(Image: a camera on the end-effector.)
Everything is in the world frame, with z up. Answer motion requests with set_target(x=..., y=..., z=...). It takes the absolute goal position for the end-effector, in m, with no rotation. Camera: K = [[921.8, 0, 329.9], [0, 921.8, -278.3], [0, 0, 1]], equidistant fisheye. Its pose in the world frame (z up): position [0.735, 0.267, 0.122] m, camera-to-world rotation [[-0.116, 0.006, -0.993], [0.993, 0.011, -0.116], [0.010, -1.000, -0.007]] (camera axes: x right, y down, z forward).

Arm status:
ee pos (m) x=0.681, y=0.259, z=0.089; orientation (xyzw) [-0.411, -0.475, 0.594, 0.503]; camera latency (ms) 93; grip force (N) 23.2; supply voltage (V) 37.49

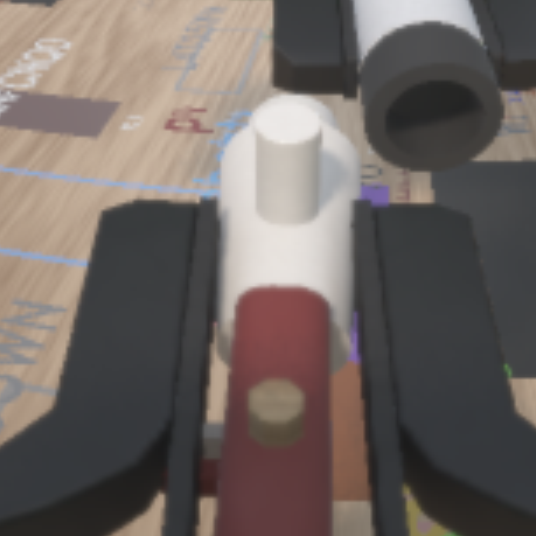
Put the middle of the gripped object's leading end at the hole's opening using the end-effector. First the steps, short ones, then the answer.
Now at x=0.681, y=0.259, z=0.089
Move by x=-0.002, y=0.011, z=0.000
x: 0.681 - 0.002 = 0.679
y: 0.259 + 0.011 = 0.270
z: 0.089 + 0.000 = 0.089
=> set_target(x=0.679, y=0.270, z=0.089)

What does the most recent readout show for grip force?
23.2 N
